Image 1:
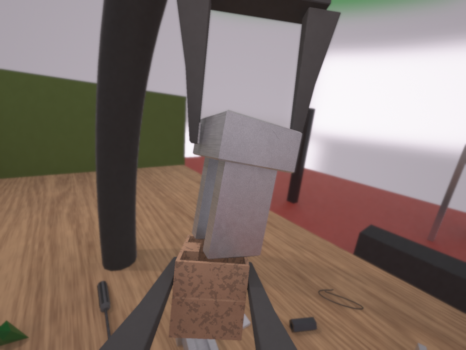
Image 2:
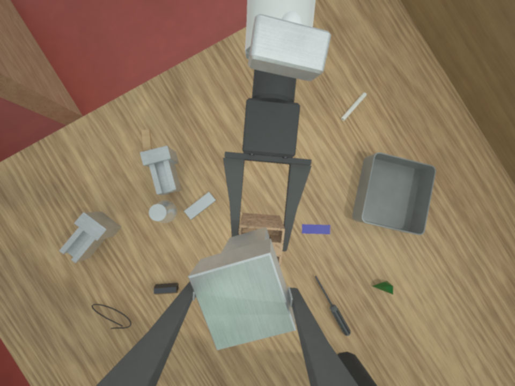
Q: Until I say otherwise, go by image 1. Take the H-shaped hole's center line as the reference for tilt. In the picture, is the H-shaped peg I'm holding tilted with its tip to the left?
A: Yes
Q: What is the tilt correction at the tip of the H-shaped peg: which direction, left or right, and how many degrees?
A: Right, 5°
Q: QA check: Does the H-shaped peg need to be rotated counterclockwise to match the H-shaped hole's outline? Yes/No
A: No
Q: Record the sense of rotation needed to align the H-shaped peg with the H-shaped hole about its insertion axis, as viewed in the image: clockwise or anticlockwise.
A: clockwise
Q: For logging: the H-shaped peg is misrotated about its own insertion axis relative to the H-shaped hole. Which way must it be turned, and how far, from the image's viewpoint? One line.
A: clockwise 23 degrees
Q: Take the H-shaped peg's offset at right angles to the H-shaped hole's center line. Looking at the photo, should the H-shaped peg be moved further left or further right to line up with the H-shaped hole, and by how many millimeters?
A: Further left, 6.7 mm
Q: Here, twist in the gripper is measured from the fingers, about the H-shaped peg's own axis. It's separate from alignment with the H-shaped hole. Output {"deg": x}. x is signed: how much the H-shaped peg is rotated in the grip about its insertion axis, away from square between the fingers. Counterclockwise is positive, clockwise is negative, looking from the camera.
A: {"deg": 23}
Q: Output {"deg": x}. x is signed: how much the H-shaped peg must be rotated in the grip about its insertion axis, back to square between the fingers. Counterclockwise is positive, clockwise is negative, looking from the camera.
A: {"deg": -23}
